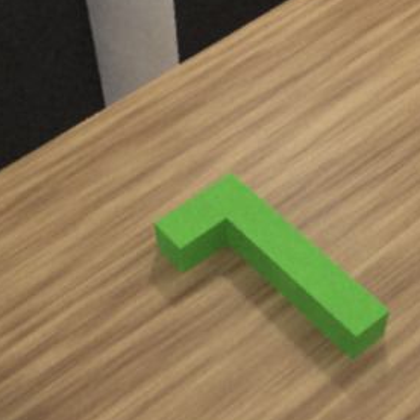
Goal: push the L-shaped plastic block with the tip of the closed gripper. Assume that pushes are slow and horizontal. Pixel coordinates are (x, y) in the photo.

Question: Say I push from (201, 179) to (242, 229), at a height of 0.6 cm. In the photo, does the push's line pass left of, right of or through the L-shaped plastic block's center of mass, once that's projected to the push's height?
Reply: Through it

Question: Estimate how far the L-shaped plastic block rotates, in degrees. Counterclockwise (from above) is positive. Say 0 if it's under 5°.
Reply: 0
